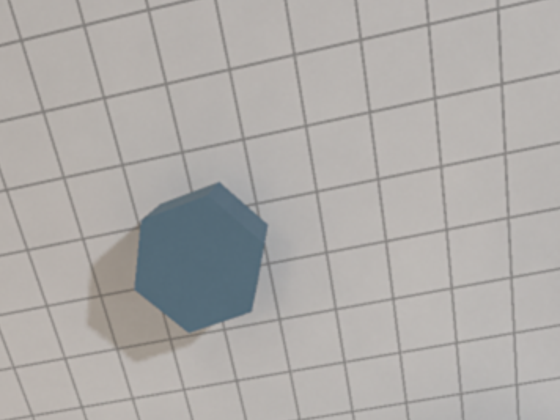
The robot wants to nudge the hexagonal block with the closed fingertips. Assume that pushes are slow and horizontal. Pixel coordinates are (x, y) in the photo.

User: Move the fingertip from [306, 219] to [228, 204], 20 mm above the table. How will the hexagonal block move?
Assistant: It slides, and turns counterclockwise by about 30° (seen from above).

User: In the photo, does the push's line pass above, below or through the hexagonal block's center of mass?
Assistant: Above it

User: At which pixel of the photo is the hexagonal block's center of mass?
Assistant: [204, 255]

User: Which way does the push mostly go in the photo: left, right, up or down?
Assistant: left
